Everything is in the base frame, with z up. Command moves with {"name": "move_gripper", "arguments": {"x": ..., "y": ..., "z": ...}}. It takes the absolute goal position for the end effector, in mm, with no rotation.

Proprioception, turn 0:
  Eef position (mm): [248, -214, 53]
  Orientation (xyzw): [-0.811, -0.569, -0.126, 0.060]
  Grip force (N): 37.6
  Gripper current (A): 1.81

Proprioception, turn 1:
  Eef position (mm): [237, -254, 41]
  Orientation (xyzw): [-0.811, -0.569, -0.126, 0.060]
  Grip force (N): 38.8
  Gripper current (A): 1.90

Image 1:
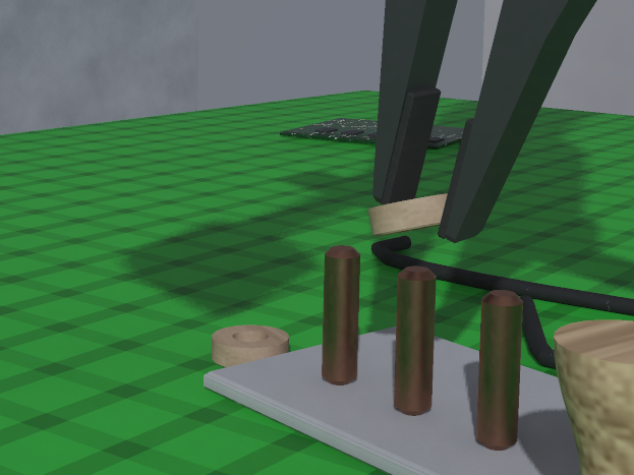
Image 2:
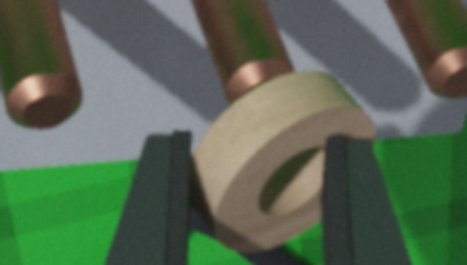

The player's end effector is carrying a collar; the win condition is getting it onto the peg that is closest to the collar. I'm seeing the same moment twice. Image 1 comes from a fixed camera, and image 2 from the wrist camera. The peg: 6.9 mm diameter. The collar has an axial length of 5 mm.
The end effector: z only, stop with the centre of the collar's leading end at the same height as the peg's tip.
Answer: {"name": "move_gripper", "arguments": {"x": 237, "y": -254, "z": 33}}

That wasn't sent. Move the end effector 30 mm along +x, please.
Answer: {"name": "move_gripper", "arguments": {"x": 267, "y": -254, "z": 41}}
